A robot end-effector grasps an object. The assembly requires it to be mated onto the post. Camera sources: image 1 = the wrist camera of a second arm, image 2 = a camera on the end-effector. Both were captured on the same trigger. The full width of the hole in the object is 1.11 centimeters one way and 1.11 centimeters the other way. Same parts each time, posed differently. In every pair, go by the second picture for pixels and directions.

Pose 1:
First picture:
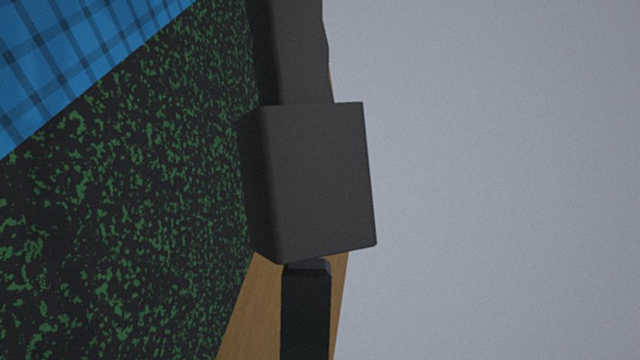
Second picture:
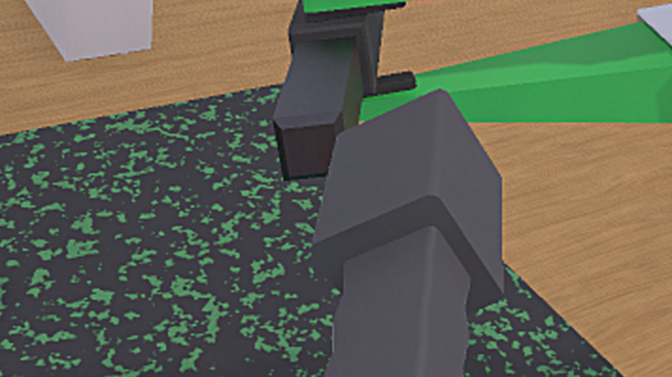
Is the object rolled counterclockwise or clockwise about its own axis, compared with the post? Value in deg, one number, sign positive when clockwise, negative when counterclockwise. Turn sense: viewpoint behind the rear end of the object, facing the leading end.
-22
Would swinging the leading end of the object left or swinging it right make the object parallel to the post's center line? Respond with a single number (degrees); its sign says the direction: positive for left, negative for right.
+2
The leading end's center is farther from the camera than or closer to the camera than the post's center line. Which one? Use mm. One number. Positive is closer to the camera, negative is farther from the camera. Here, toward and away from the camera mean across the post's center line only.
+4.7
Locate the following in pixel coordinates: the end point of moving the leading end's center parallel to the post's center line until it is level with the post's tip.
(420, 133)
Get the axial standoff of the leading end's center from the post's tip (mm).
7.8 mm

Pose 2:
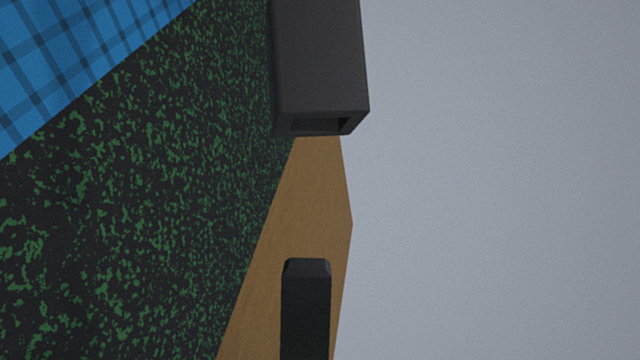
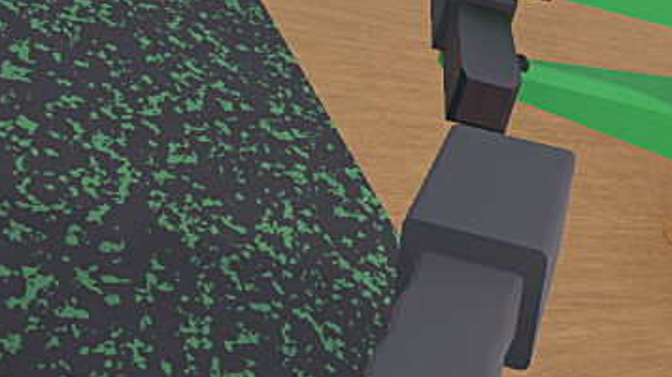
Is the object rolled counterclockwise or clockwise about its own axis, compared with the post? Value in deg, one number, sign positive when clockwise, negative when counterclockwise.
-9
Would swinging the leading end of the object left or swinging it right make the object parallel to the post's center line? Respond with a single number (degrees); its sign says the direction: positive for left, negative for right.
+16
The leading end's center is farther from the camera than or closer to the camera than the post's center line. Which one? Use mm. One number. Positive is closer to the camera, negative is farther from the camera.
+0.8
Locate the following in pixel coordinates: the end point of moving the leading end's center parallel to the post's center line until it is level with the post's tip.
(492, 98)
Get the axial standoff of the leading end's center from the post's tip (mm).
29.0 mm

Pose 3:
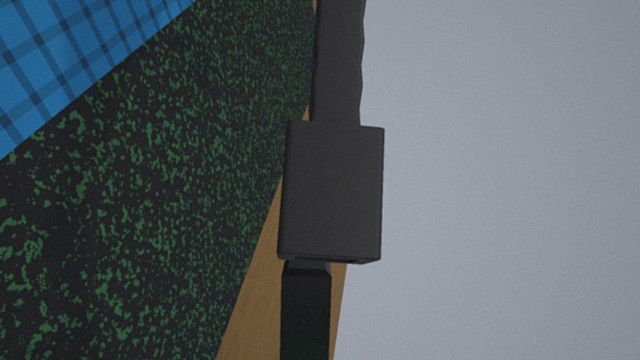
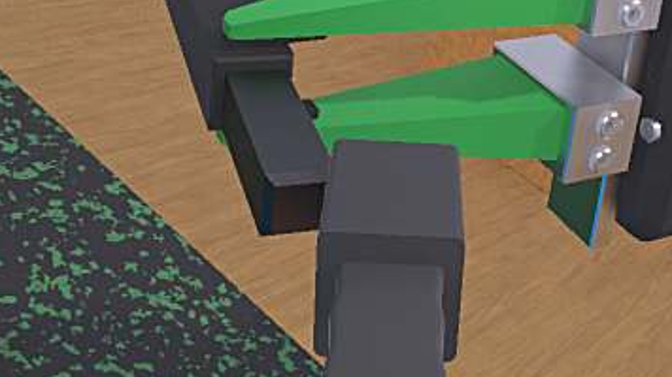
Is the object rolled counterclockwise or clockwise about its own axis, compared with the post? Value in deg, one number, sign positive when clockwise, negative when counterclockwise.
-3
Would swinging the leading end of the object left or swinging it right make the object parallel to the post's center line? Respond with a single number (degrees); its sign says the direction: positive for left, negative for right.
+17
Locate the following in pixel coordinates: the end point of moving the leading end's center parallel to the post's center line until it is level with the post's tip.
(383, 179)
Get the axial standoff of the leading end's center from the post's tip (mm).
4.4 mm
